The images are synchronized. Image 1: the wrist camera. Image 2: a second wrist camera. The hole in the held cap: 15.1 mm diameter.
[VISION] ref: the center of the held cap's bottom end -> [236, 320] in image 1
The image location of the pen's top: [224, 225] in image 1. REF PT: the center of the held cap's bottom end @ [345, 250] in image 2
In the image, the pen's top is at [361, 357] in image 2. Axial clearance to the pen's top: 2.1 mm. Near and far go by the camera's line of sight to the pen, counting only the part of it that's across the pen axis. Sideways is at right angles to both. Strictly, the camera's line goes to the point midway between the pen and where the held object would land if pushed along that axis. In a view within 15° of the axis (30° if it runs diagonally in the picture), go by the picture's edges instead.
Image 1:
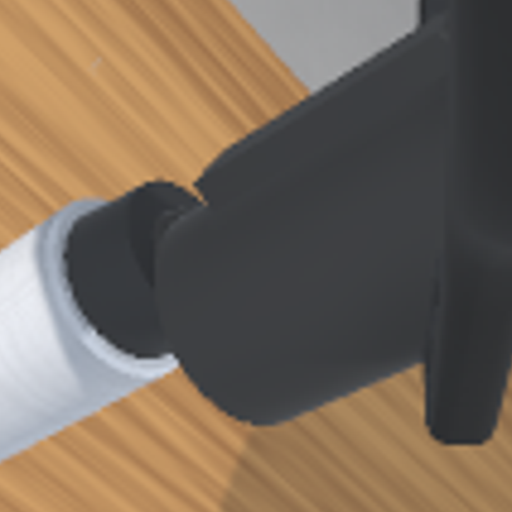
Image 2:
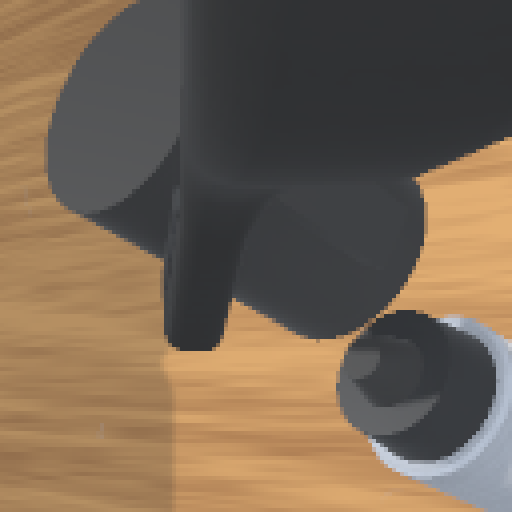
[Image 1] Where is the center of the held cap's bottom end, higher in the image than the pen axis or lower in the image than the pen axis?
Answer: Lower
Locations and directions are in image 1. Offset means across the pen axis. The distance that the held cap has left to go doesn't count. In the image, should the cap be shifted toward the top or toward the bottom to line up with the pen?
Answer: Toward the top
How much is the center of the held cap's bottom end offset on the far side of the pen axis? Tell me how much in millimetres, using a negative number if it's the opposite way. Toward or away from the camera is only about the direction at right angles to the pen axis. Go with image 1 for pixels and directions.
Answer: -7.6
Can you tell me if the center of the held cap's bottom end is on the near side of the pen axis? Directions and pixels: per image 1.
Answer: Yes
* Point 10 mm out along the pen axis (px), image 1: [312, 172]
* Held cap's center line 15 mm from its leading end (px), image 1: [379, 247]
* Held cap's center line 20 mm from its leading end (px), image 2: [207, 161]
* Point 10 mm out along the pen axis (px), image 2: [297, 322]
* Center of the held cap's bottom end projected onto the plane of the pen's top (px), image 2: [357, 258]
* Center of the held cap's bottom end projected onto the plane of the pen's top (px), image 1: [218, 330]
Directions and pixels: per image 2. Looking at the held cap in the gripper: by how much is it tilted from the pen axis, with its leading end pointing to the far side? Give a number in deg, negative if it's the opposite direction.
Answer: -1
